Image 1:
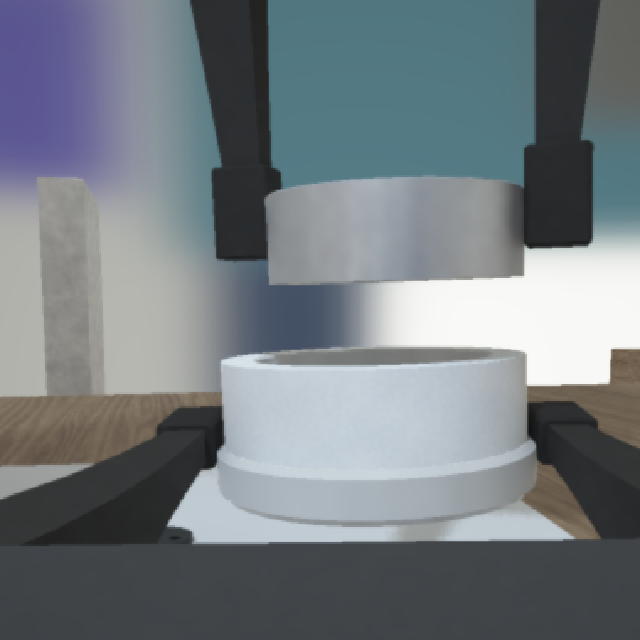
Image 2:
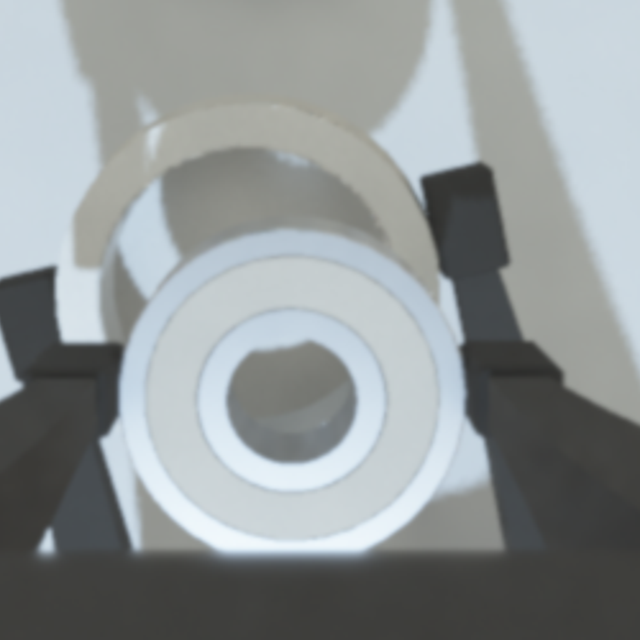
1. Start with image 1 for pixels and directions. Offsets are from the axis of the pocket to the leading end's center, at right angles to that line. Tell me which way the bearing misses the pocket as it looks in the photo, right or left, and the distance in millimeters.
Right, 4.3 millimeters
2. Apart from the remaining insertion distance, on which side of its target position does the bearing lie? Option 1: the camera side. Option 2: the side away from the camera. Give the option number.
1
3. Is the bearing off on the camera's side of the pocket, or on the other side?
the camera's side
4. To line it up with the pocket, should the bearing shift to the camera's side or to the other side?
the other side
